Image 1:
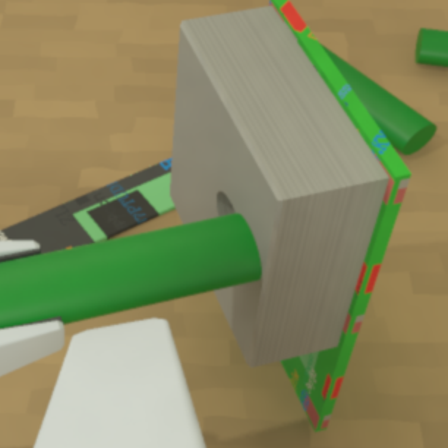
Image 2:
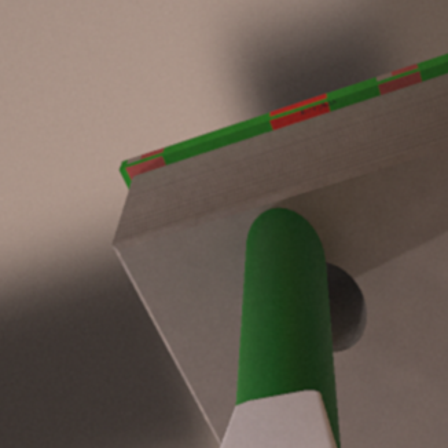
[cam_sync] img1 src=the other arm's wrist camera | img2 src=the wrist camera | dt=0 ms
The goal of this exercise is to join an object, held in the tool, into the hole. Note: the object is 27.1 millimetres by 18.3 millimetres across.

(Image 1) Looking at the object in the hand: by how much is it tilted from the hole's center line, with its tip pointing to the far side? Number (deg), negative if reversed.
0.0
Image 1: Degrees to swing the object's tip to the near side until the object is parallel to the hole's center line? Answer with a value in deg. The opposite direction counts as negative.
0.0
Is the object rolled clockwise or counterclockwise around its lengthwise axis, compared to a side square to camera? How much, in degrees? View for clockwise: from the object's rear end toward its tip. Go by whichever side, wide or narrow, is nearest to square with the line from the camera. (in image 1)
Counterclockwise, 33.7 degrees
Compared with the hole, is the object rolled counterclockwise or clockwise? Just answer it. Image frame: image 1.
Clockwise
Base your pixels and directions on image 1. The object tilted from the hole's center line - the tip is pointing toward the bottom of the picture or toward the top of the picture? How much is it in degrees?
0.0 degrees
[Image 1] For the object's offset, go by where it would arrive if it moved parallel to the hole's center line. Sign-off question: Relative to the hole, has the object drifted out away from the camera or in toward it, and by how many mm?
In toward the camera, 14.7 mm
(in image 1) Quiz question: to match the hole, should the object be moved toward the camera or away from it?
Away from it
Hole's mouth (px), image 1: (229, 222)
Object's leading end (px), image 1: (247, 246)
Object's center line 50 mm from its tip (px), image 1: (109, 276)
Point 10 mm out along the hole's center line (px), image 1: (203, 228)
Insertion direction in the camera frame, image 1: [0.96, -0.21, 0.19]
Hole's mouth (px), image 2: (327, 308)
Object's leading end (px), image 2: (286, 258)
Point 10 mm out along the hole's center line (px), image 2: (329, 332)
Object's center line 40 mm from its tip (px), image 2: (287, 364)
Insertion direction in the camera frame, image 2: [-0.01, -0.63, 0.77]
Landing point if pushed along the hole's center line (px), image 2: (286, 258)
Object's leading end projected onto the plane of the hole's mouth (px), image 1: (247, 246)
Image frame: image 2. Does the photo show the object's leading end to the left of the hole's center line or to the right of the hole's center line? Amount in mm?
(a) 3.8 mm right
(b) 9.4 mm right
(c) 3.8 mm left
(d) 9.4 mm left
d
